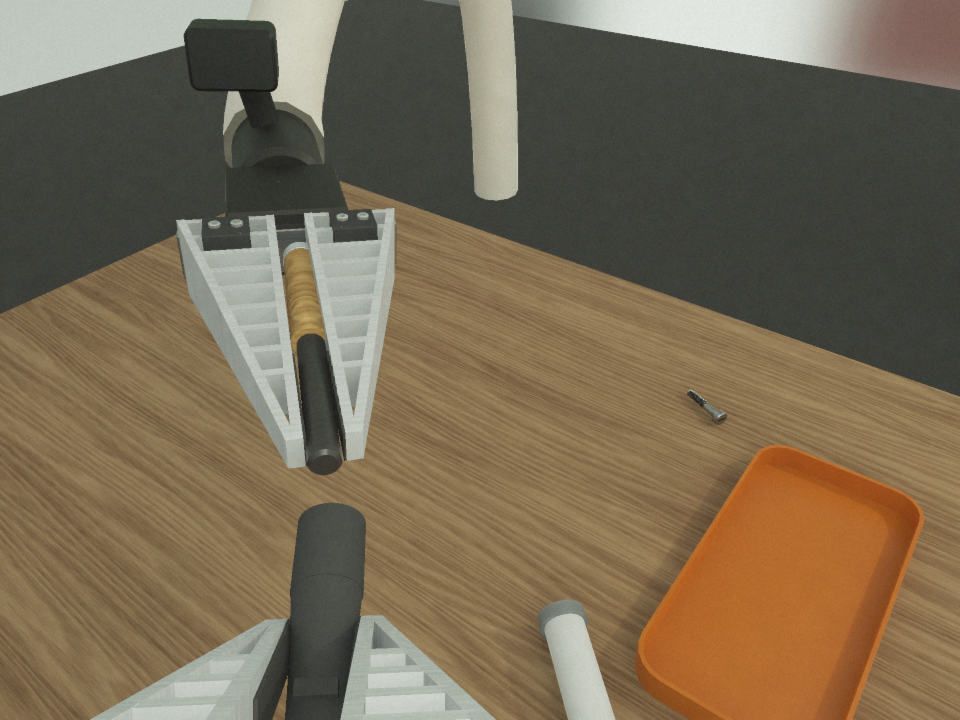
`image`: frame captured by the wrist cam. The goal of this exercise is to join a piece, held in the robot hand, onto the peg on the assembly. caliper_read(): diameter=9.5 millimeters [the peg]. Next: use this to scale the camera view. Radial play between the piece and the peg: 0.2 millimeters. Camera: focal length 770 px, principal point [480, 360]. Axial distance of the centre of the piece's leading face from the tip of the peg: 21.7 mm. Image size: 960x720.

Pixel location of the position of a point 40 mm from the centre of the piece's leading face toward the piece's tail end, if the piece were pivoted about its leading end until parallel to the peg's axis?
[349, 664]
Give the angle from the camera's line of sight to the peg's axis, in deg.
42°
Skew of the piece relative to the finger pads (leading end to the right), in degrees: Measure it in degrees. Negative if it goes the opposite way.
0
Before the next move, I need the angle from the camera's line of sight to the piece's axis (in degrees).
52°
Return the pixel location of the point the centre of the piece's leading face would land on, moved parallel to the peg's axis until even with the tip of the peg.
[325, 464]
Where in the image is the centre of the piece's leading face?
[332, 523]
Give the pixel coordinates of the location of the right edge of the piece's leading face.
[366, 522]
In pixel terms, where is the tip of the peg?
[325, 465]
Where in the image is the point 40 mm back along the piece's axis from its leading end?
[320, 678]
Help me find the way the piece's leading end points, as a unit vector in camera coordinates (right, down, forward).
[-0.08, -0.65, 0.76]
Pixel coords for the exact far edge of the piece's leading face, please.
[335, 543]
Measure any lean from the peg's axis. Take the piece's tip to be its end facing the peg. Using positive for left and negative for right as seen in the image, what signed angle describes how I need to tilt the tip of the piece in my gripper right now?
9°
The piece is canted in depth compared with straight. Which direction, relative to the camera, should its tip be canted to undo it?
Away from the camera
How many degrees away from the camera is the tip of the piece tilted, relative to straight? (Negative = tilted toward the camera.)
-5°
